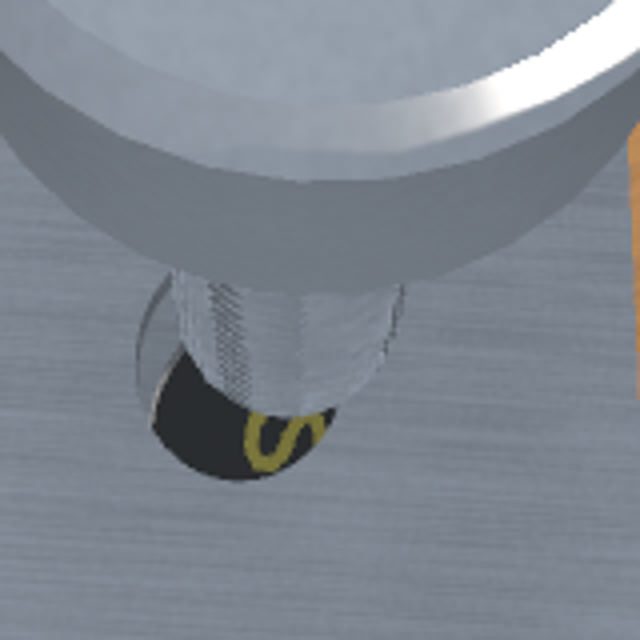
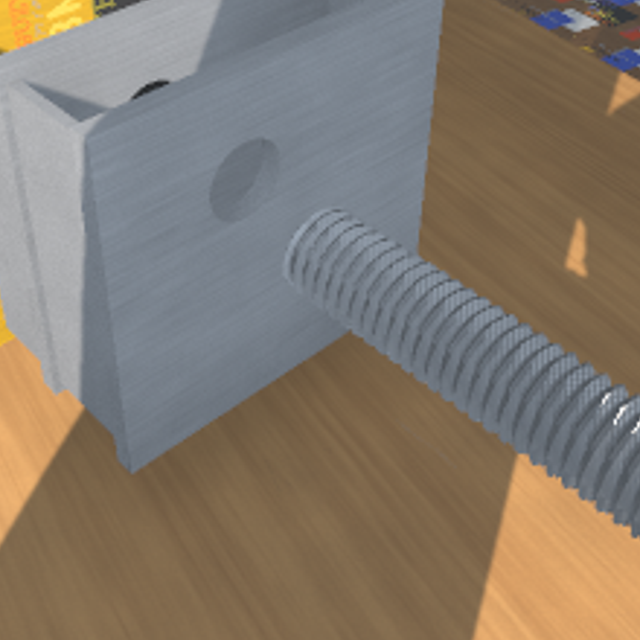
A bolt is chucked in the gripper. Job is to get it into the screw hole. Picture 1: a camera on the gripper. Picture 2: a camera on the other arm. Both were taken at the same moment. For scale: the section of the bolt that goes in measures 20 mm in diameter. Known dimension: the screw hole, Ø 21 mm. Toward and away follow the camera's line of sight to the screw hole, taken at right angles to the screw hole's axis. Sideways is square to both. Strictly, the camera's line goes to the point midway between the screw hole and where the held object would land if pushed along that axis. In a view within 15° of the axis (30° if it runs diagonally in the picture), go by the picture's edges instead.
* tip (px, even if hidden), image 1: (290, 290)
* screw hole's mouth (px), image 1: (242, 355)
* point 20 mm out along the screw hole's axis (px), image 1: (241, 309)
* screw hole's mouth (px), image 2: (245, 180)
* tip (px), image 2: (316, 246)
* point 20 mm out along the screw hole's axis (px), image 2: (307, 221)
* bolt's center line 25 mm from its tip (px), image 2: (406, 308)
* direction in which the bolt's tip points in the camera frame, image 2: [-0.64, -0.45, 0.62]
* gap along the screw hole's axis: 27 mm
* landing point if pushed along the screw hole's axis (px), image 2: (231, 189)
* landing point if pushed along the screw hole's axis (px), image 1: (285, 354)
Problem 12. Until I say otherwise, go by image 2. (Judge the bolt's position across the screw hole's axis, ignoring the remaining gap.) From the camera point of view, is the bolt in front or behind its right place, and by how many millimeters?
In front, 3 mm
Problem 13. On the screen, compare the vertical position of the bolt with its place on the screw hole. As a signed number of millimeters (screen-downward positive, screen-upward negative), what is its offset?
+3 mm
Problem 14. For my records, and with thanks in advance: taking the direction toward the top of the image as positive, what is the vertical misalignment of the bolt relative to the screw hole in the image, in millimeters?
-3 mm
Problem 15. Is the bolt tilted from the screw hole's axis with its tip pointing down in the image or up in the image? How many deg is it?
0.0 degrees
